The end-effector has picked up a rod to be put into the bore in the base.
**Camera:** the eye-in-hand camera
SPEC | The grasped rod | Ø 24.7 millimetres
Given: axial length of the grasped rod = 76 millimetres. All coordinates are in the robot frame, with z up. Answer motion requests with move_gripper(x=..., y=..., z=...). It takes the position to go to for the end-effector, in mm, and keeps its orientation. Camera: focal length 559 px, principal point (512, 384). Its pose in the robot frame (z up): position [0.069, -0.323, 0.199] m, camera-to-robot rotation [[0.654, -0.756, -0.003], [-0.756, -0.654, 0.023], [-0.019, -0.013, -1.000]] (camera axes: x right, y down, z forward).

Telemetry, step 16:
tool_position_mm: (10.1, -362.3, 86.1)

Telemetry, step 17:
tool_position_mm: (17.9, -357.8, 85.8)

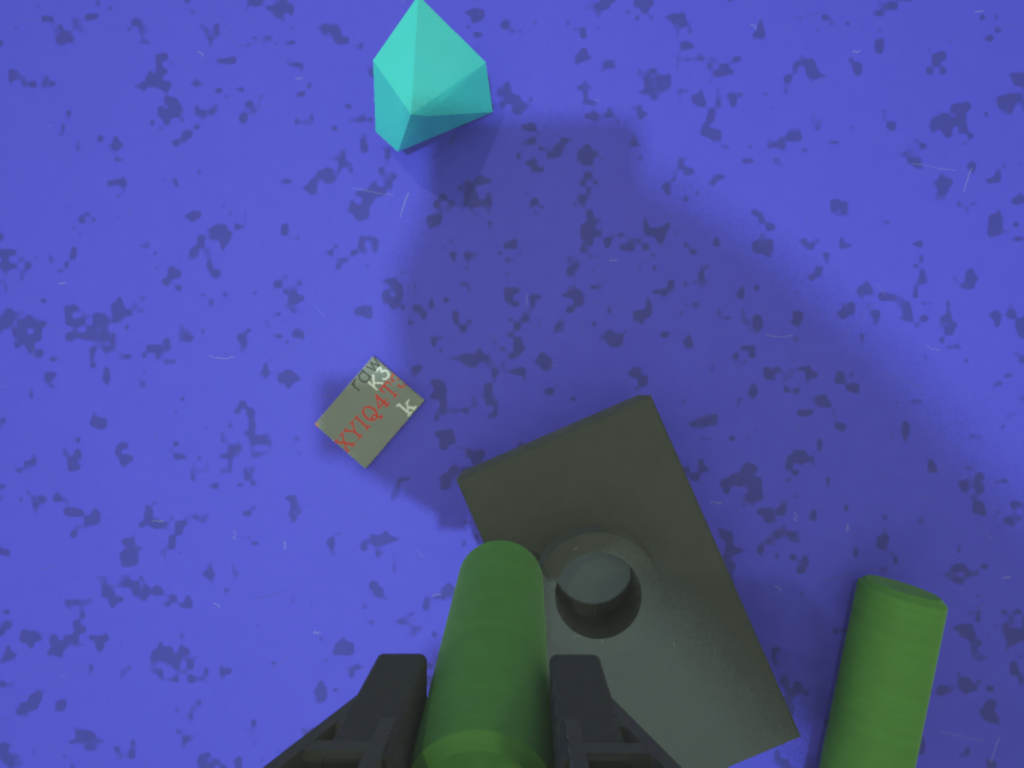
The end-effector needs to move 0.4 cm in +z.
move_gripper(x=17.9, y=-357.8, z=89.8)

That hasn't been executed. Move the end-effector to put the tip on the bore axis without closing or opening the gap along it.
move_gripper(x=32.1, y=-383.9, z=85.8)
